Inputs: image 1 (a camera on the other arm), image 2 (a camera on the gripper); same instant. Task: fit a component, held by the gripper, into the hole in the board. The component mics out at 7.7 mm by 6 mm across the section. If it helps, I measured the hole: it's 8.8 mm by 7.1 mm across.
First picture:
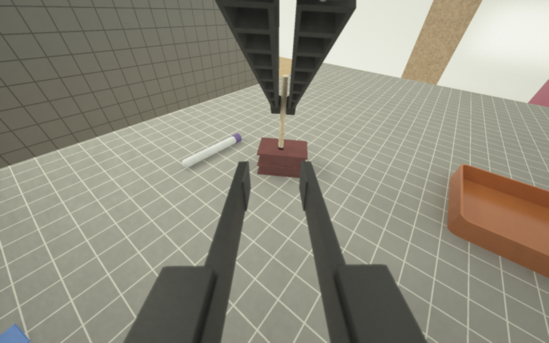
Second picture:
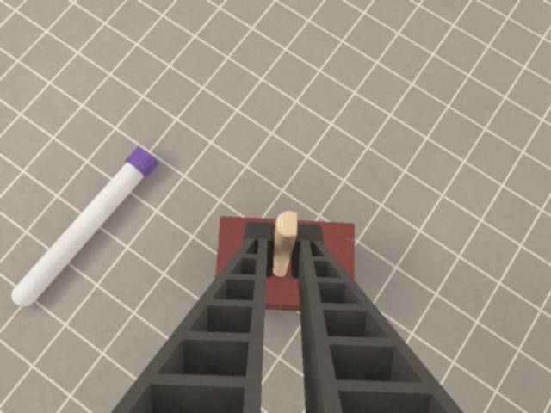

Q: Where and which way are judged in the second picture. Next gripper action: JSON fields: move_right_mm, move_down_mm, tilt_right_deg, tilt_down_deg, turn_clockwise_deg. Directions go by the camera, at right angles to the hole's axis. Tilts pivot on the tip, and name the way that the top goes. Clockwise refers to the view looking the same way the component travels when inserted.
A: {"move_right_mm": 0.1, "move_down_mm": -0.7, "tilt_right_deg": 0, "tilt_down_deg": 0, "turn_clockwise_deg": 1}
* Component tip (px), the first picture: [281, 146]
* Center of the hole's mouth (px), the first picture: [281, 148]
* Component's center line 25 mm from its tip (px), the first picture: [282, 128]
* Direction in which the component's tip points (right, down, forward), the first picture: [-0.04, 0.76, 0.65]
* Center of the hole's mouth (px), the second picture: [280, 267]
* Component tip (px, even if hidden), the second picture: [280, 268]
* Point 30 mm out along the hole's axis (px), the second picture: [282, 255]
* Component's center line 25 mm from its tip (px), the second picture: [282, 258]
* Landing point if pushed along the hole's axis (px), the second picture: [280, 269]
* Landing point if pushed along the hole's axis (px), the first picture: [281, 148]
